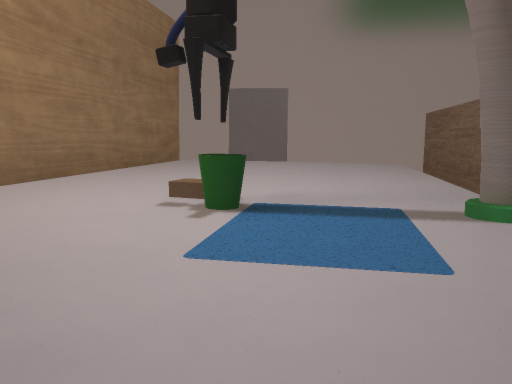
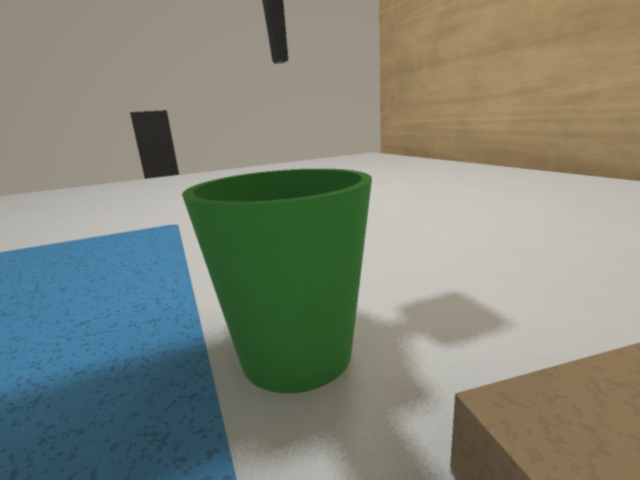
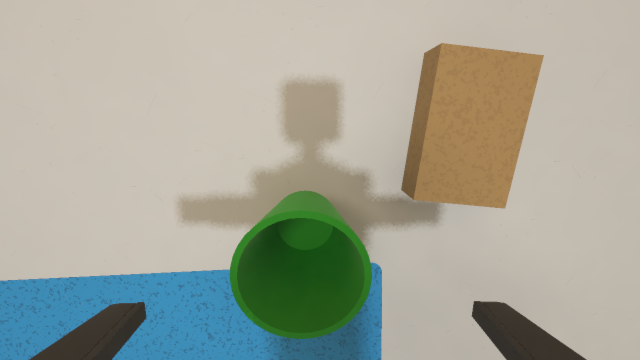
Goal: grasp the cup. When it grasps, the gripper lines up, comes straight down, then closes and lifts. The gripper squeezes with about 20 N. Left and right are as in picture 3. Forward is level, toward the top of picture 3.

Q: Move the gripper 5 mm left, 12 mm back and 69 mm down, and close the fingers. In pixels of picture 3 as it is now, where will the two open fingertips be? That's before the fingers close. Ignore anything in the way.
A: (212, 245) and (393, 245)

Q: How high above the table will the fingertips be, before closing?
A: 53 mm

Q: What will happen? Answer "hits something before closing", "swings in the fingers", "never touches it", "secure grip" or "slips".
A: secure grip

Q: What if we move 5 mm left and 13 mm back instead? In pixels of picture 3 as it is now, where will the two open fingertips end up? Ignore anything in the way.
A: (135, 345) and (451, 343)

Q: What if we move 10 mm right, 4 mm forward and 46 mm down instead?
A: (223, 234) and (439, 235)

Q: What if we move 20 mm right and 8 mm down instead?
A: (219, 293) and (517, 292)

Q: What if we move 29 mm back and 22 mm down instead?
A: (187, 337) and (434, 335)

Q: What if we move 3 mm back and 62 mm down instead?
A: (215, 235) and (407, 235)
